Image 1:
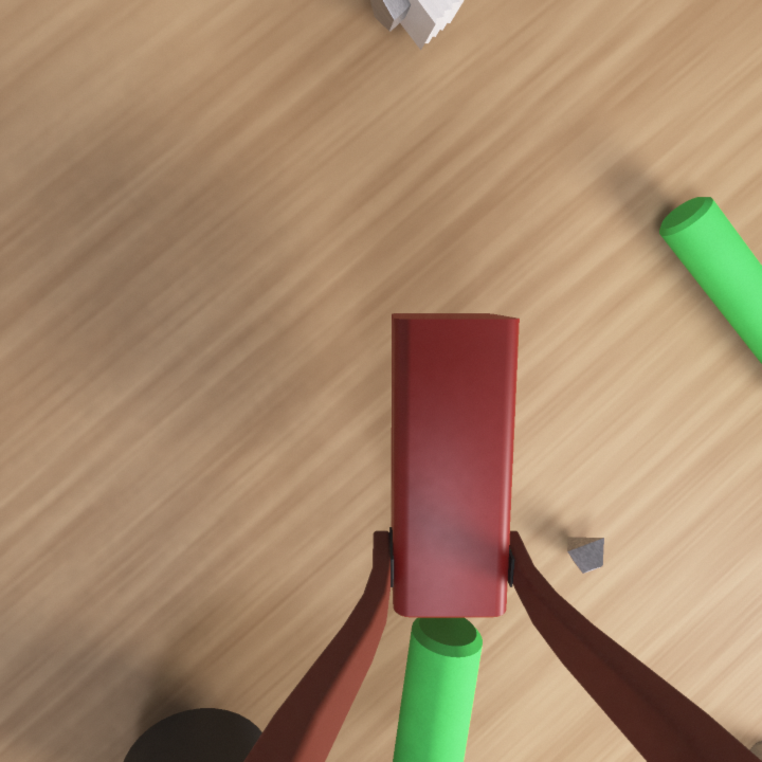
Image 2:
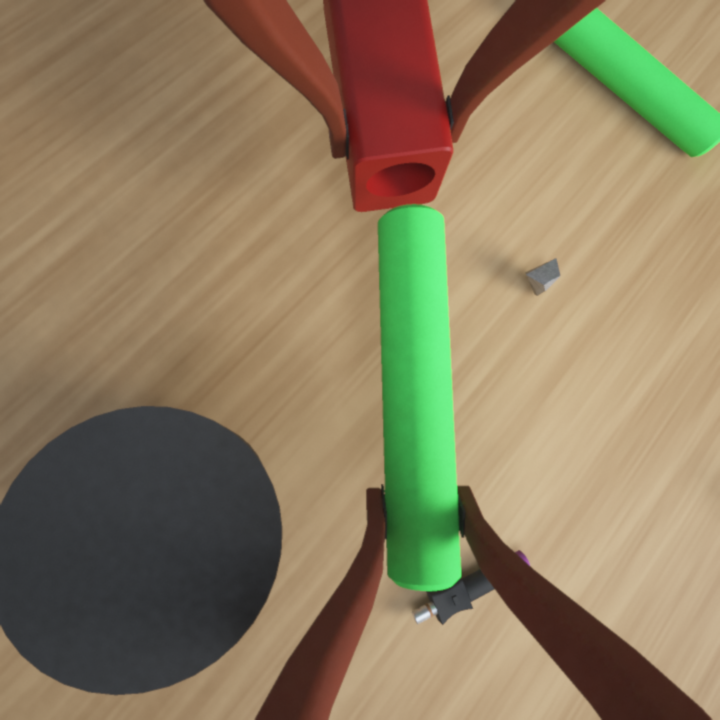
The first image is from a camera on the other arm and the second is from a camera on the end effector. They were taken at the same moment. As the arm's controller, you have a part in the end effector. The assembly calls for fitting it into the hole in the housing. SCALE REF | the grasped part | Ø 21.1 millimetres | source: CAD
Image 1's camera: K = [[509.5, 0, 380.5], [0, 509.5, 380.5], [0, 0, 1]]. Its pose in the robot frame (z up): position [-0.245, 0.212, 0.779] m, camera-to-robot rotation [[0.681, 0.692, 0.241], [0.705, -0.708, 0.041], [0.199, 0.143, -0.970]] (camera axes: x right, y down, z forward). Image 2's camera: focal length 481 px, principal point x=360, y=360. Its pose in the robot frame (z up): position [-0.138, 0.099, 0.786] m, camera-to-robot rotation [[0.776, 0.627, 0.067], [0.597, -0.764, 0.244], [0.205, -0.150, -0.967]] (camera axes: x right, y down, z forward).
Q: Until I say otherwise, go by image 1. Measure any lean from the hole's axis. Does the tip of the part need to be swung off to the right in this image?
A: No.

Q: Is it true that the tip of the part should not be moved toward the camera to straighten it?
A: No

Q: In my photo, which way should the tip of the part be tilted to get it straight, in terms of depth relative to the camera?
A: Toward the camera

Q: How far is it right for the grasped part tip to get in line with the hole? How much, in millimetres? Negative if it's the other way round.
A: -1.2

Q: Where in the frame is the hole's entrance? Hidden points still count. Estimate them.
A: x=444, y=583

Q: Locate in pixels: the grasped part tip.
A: x=447, y=627

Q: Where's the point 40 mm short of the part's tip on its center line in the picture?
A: x=429, y=748

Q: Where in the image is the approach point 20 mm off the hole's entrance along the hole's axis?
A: x=443, y=644

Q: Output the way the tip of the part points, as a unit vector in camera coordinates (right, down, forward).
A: [0.12, -0.98, -0.13]

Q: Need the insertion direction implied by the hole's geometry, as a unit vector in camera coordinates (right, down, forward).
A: [0.00, -0.99, -0.17]

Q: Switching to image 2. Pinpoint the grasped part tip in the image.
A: x=410, y=216

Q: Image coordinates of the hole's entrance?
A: x=400, y=180

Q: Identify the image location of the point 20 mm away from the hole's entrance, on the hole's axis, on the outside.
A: x=410, y=239

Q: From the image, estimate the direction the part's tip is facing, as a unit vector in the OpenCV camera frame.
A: [-0.02, -0.99, 0.14]

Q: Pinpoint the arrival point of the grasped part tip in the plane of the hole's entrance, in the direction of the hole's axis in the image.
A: x=404, y=178

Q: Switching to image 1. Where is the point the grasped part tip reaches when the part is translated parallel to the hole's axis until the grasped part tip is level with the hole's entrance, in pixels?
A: x=448, y=587
